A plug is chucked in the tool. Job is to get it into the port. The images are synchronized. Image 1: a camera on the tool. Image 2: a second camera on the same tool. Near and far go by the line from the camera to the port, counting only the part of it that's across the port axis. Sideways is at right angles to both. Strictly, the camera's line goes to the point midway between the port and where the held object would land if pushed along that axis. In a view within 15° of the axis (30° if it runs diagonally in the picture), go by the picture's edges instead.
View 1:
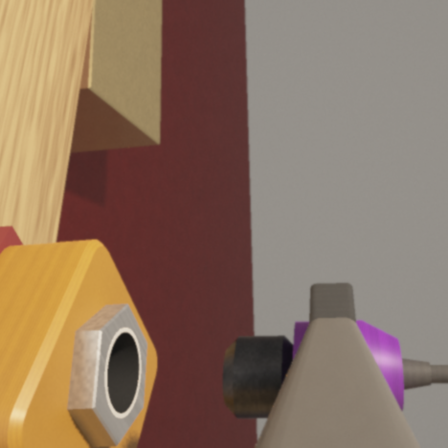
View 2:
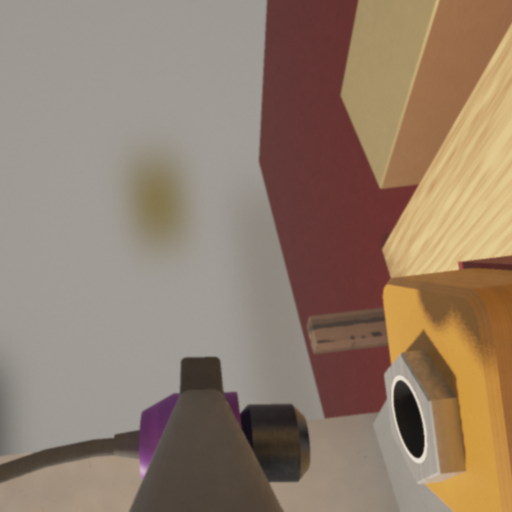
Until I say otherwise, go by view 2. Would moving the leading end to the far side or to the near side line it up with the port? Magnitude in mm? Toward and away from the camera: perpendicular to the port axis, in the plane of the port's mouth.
Far side, 3 mm
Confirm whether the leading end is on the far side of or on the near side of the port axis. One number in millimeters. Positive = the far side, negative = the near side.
-3
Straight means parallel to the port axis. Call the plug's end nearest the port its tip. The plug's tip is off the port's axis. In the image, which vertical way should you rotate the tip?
Up
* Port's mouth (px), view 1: x=124, y=371
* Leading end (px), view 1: x=227, y=376
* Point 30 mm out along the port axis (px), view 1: x=262, y=365
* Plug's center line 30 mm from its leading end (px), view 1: x=376, y=374
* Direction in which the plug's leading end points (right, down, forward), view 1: [-1.00, 0.03, 0.05]
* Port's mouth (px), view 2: x=408, y=418
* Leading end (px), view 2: x=305, y=441
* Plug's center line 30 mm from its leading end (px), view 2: x=164, y=444
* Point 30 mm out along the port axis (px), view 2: x=270, y=434
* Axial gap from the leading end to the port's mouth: 23 mm
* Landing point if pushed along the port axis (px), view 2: x=414, y=429
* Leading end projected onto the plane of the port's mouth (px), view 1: x=117, y=381
